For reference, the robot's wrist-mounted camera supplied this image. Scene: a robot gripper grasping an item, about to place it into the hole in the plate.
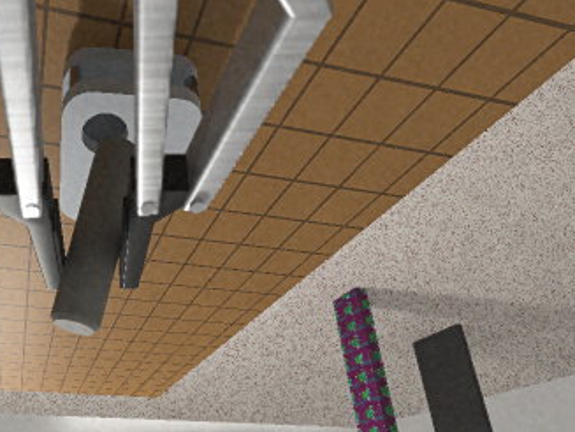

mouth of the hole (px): [104, 135]
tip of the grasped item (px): [120, 152]
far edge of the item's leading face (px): [120, 166]
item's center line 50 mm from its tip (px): [91, 261]
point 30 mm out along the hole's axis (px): [105, 189]
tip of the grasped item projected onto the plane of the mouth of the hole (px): [119, 122]
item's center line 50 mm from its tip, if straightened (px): [123, 254]
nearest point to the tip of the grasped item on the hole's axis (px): [105, 164]

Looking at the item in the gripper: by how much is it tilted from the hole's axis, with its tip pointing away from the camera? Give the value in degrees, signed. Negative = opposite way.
-8

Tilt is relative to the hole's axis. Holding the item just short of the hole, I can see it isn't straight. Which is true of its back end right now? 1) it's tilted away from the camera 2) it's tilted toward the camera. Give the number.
1

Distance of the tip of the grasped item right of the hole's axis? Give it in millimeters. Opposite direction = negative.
6.6

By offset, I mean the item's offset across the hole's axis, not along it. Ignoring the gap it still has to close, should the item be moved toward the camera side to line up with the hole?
No
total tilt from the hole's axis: 17°
